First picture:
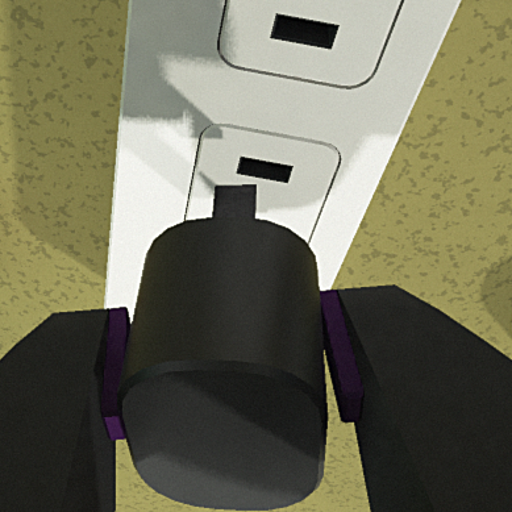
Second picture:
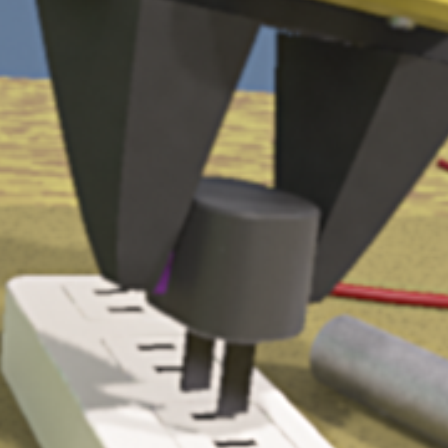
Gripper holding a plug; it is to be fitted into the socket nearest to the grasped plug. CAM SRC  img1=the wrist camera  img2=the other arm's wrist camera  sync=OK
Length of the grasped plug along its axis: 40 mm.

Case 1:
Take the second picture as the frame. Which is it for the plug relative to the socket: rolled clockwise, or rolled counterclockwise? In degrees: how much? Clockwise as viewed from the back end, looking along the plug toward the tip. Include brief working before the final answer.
Across its tip, its midline runs from (198, 404) to (227, 401)
Matched to the socket, that would run from (196, 403) to (228, 402)
So it's rolled about 13° counterclockwise
Answer: Counterclockwise, 13°
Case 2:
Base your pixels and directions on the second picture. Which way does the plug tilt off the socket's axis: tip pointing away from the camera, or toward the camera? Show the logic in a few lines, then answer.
Tip at (212, 402)
30 mm back along its center line: (230, 245)
If it were straight, that would be at (230, 247)
The difference has a component of 1.6 px away from the camera
At about 1.51 px/mm, that's 1.6 / 1.51 = 1.1 mm
Its back end leans asin(1.1 / 30) = 2° that way, so its tip points toward the camera
Answer: Toward
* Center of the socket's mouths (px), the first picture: (256, 198)
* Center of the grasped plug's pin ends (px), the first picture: (237, 217)
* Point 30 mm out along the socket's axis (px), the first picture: (245, 350)
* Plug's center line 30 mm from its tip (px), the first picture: (227, 378)
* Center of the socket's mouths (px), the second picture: (224, 429)
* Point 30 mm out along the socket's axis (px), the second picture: (241, 276)
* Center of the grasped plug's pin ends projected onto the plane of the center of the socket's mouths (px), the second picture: (209, 430)
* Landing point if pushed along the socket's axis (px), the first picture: (240, 195)
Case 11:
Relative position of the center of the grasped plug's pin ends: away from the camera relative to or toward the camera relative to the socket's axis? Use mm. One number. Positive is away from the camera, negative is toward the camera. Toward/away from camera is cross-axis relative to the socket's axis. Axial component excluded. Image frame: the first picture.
-0.5
